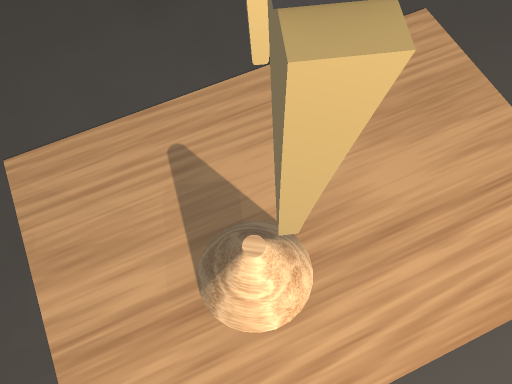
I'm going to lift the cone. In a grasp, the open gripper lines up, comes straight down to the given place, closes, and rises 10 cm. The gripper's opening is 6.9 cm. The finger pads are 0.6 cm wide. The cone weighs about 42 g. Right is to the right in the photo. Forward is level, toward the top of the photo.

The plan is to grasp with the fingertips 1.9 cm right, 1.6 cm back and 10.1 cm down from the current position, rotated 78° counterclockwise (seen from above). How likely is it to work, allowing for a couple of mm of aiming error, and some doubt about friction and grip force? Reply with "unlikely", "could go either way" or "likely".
unlikely
